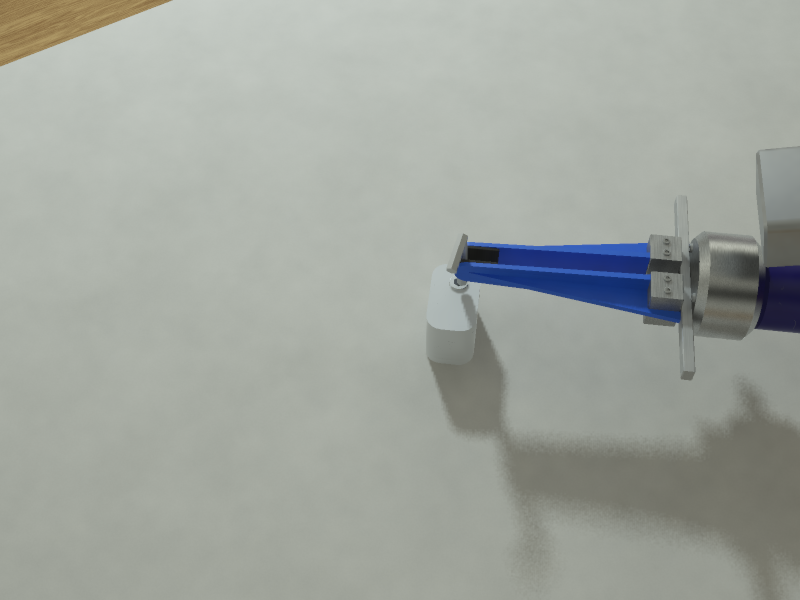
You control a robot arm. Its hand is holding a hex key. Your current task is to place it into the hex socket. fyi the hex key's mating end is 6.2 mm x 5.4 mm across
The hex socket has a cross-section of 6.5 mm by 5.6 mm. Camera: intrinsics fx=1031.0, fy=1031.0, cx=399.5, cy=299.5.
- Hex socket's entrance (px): x=458, y=281
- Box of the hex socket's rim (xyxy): [453, 277, 463, 286]
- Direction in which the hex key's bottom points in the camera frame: [0.06, 0.40, 0.92]
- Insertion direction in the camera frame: [0.01, 0.60, 0.80]
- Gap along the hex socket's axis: 3.3 mm
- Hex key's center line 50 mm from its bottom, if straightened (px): x=465, y=224
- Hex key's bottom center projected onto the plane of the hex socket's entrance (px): x=462, y=285
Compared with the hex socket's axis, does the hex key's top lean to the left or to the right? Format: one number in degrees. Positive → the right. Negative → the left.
-2
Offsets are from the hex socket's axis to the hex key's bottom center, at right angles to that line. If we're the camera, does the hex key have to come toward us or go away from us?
away from us
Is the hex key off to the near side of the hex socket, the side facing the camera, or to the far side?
near
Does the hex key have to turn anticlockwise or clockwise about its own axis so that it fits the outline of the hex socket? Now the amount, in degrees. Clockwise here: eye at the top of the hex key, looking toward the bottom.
Can't tell exactly from this view: somewhere between 5° clockwise and 23° anticlockwise. A closer look or another angle would help.
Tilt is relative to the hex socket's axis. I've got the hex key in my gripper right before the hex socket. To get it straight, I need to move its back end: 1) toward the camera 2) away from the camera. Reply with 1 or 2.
2
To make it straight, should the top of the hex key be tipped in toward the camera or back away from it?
It should be tipped 13 degrees back away from the camera.
